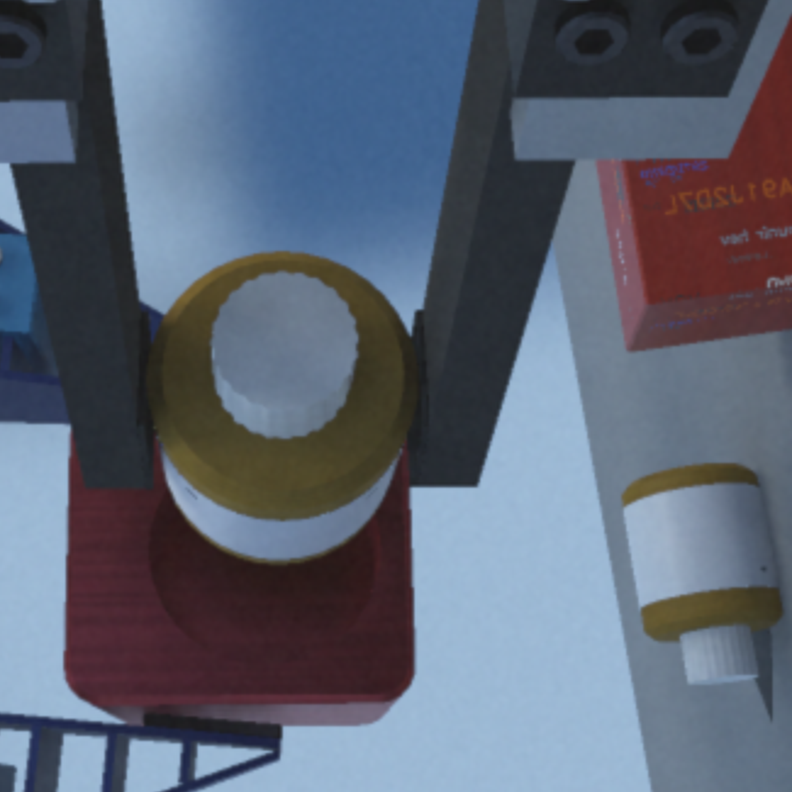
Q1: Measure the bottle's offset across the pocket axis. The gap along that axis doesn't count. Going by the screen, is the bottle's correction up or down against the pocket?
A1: The correction is down on the screen.

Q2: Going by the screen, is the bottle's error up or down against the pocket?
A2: The error is up on the screen.

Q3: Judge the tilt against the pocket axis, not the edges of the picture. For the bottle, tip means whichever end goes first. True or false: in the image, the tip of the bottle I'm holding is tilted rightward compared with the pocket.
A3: False

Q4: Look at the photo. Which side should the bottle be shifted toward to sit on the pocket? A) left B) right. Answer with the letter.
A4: A

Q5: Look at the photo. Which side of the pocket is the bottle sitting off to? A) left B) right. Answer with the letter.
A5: B

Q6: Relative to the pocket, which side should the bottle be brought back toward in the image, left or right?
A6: Left
